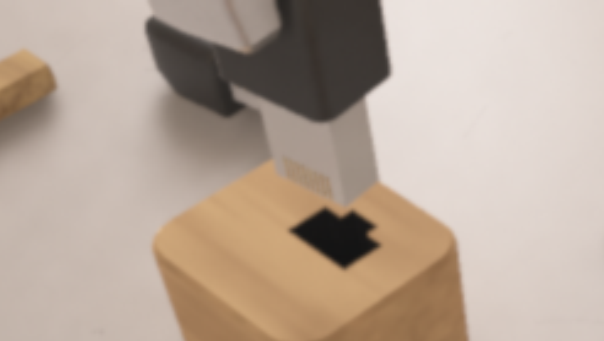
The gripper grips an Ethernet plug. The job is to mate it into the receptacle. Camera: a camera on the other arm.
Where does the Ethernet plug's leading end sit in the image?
(328, 178)
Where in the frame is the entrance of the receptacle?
(334, 237)
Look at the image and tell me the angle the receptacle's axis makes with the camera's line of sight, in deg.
50 degrees
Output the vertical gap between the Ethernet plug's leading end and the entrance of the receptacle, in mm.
13 mm
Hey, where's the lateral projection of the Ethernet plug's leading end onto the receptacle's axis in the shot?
(318, 161)
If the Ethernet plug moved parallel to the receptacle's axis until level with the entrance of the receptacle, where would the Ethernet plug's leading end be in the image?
(344, 255)
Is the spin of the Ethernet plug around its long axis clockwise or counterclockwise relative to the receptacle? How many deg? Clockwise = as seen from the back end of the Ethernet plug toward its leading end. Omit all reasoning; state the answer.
counterclockwise, 8 degrees
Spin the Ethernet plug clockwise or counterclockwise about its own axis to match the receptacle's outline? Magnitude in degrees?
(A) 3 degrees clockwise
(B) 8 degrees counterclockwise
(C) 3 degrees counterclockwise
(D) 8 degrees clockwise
D
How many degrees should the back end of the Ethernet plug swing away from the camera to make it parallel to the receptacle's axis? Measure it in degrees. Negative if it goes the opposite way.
0
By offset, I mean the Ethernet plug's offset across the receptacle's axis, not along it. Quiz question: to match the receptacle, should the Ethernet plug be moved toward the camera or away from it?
Away from it
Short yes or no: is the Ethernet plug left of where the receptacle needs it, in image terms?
No
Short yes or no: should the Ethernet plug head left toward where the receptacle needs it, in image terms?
Yes
